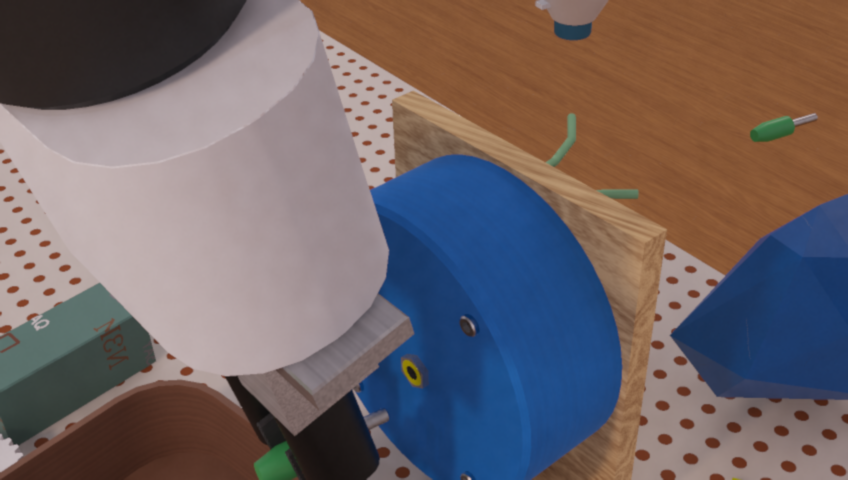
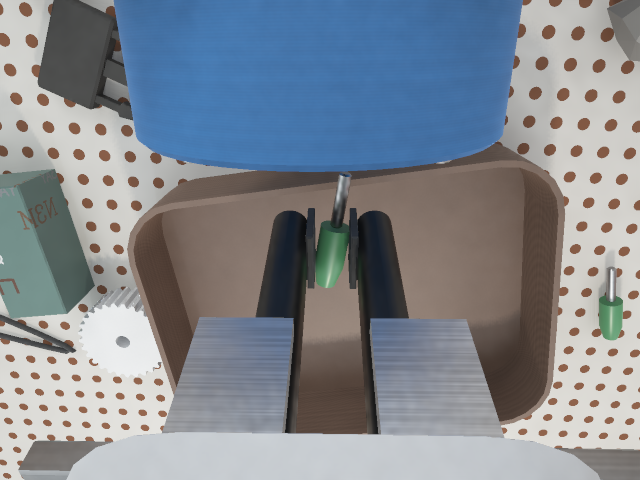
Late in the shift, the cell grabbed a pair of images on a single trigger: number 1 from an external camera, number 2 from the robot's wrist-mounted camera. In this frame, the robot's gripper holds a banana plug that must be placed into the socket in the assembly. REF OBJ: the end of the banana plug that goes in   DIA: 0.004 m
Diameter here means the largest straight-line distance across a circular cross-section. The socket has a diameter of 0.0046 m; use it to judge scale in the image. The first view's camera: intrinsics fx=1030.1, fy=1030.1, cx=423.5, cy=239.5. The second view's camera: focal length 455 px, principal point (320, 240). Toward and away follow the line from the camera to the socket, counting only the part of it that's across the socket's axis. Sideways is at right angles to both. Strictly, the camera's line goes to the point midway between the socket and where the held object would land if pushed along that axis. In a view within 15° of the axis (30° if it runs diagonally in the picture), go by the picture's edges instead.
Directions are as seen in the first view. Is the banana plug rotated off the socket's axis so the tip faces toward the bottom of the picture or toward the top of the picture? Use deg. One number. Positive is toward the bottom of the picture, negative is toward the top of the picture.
6
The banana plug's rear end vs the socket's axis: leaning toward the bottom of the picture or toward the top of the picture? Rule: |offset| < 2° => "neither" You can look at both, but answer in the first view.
Up
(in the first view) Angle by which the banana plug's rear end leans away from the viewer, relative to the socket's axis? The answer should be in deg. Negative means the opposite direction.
7
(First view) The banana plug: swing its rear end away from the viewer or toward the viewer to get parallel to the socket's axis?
Toward
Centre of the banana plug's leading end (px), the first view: (387, 413)
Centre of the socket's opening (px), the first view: (411, 372)
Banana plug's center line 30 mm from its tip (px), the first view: (290, 459)
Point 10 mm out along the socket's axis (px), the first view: (384, 389)
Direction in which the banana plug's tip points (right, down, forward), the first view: [0.85, -0.35, 0.39]
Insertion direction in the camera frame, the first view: [0.76, -0.40, 0.51]
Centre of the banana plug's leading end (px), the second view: (345, 173)
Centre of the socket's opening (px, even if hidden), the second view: (334, 135)
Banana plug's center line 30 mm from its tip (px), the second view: (329, 259)
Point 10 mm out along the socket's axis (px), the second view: (333, 170)
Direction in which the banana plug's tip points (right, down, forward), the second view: [0.15, -0.90, -0.42]
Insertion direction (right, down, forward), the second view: [-0.01, -0.92, -0.39]
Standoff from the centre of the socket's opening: 12.2 mm
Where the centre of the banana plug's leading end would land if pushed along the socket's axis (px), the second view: (346, 132)
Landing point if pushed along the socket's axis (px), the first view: (420, 392)
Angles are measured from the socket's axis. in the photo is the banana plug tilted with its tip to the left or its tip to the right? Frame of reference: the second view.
right
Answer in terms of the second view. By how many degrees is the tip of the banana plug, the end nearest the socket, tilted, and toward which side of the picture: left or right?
9° to the right
